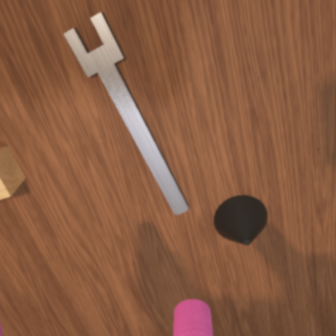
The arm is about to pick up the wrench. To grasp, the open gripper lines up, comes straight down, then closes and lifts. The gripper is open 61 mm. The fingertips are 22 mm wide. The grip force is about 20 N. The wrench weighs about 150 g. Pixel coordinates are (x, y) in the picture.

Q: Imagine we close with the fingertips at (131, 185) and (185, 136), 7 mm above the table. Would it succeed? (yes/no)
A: no
